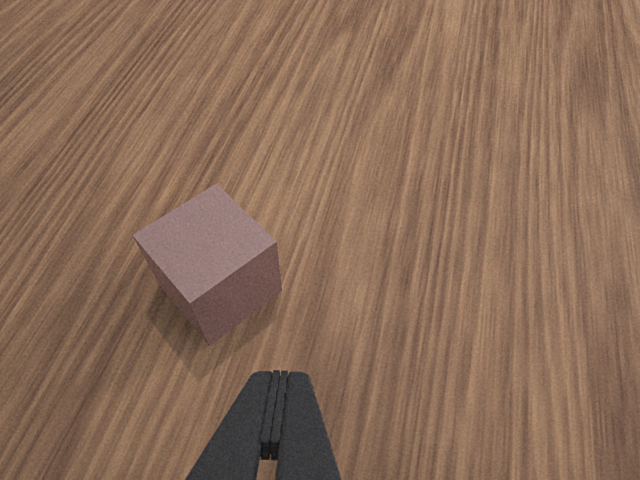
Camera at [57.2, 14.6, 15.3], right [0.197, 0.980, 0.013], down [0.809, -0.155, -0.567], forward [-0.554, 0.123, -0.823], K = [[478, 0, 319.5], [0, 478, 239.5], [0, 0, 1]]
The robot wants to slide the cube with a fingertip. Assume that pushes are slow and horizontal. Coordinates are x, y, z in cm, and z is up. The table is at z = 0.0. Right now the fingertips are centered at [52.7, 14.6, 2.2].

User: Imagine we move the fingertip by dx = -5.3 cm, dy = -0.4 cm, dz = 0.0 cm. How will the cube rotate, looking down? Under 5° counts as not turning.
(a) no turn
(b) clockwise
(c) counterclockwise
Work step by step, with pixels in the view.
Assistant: The push goes from [280, 378] to [244, 229].
In the view, it goes mostly up.
The center of mass is at [213, 265]. Projected to the push's height, it's at [209, 254].
The push's line passes right of the center of mass.
Pushing up, right of the center of mass, turns it counterclockwise.
Answer: c
